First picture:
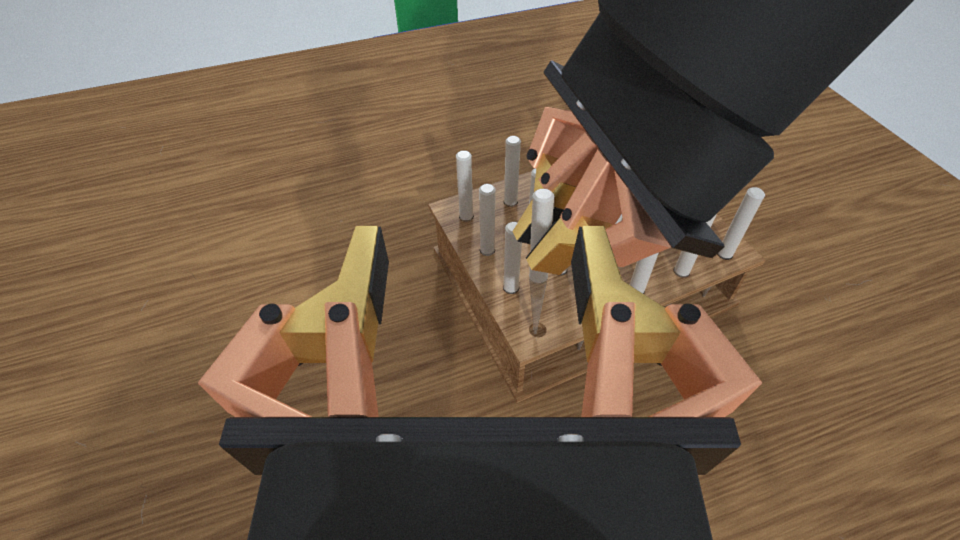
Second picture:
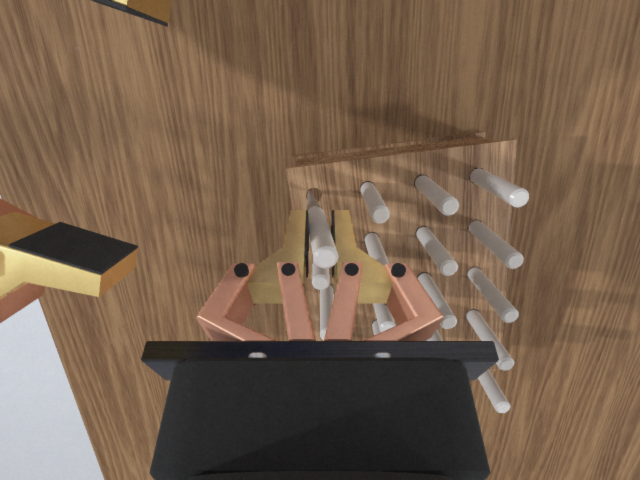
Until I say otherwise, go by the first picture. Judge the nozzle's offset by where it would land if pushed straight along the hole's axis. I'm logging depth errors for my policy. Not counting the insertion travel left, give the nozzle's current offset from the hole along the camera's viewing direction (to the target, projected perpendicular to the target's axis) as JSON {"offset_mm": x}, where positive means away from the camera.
{"offset_mm": -3.2}
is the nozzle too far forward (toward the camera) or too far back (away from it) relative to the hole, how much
too far forward, 3.2 mm
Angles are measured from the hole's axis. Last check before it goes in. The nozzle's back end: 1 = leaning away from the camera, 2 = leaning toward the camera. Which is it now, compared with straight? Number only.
1
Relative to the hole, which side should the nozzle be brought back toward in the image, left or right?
Right
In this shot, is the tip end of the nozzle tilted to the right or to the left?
It's tilted to the right.
